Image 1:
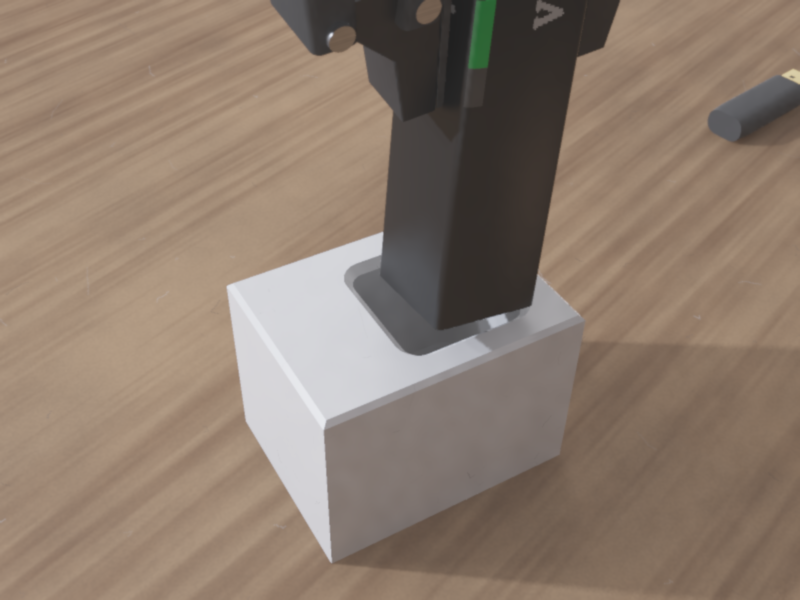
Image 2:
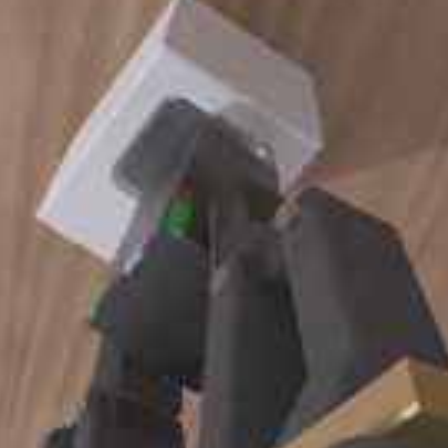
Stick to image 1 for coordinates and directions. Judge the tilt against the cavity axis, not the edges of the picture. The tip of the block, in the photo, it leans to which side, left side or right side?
left

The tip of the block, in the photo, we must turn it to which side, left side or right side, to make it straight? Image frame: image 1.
right

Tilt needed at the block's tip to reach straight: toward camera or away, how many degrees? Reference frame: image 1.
Away, 10.0°

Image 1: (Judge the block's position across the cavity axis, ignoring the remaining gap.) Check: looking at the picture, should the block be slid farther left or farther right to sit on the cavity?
Farther left

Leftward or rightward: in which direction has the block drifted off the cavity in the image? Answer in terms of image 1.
Rightward

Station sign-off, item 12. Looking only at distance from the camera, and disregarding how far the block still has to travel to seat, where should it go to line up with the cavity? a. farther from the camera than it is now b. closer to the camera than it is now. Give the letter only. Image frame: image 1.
a

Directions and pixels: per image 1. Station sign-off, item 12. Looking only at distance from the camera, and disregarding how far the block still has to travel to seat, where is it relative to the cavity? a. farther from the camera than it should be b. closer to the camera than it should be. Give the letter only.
b

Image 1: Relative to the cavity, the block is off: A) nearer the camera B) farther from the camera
A
